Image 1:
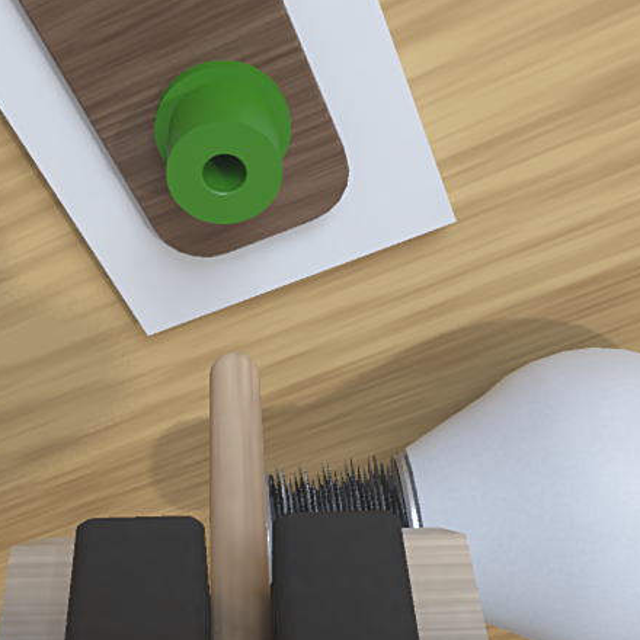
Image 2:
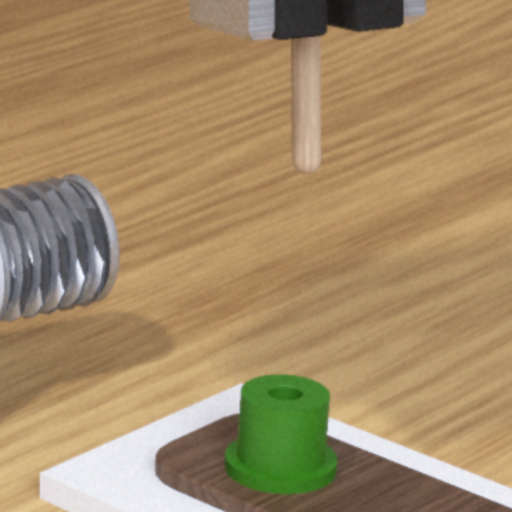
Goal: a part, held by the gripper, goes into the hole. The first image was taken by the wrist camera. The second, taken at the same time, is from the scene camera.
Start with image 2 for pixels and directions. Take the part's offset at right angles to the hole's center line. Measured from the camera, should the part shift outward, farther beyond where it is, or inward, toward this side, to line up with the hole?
Outward
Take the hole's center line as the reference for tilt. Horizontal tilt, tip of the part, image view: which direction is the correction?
Left
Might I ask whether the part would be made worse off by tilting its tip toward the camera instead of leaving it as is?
Yes
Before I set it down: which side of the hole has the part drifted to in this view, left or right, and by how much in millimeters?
Right, 1 millimeter
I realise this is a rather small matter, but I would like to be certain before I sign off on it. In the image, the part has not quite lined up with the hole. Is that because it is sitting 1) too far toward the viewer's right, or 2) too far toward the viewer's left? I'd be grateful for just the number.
1
